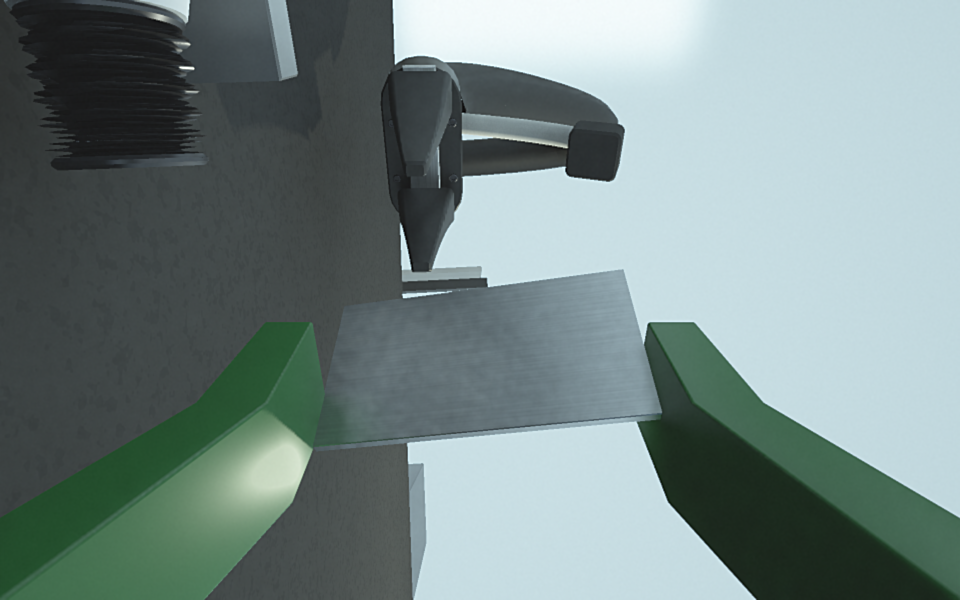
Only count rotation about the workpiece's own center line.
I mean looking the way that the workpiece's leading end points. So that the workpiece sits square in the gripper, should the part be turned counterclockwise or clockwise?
clockwise
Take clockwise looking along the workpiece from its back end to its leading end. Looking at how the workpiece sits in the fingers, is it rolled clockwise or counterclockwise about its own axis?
counterclockwise
